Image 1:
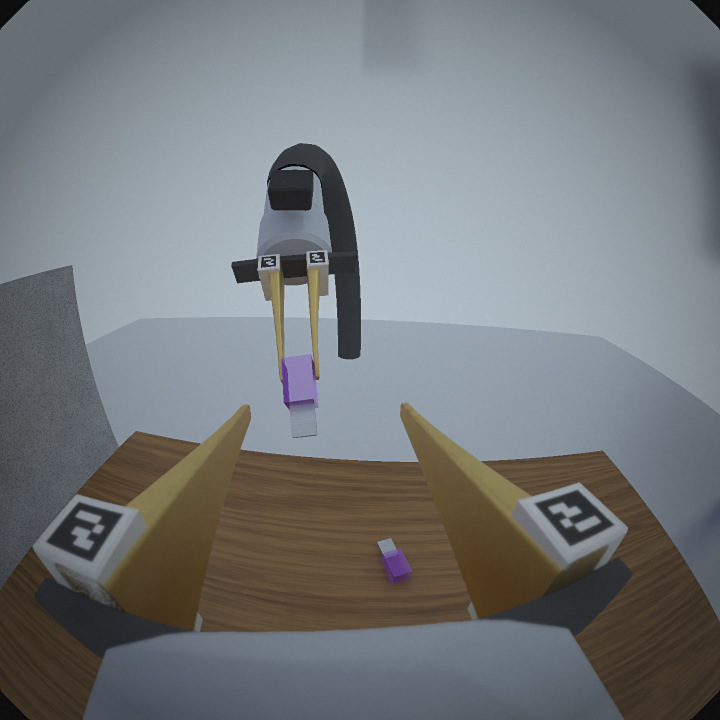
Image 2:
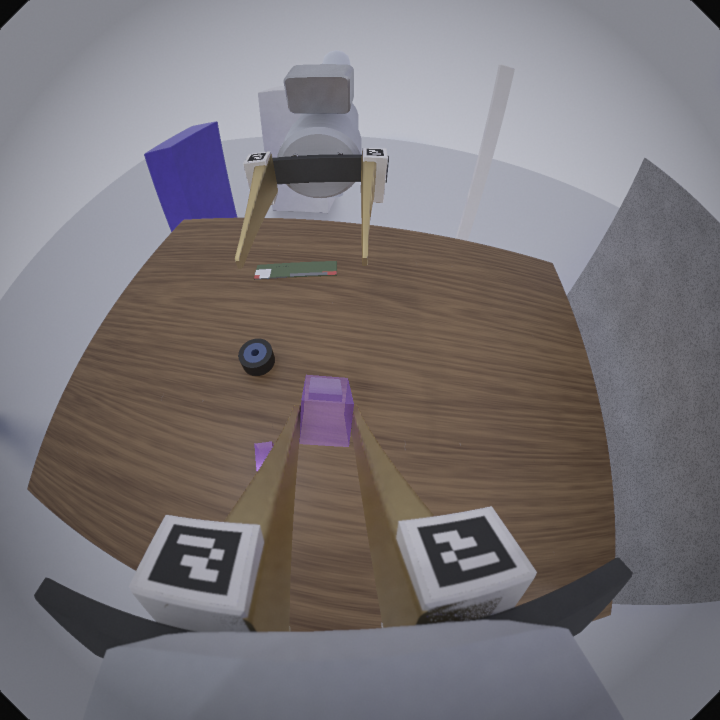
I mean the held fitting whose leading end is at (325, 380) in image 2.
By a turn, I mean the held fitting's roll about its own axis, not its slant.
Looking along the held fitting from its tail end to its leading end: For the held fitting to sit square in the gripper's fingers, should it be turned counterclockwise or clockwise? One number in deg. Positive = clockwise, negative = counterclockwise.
-5

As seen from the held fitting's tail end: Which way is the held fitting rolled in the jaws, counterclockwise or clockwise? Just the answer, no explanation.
clockwise

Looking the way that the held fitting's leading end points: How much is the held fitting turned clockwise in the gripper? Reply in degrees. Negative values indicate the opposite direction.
5
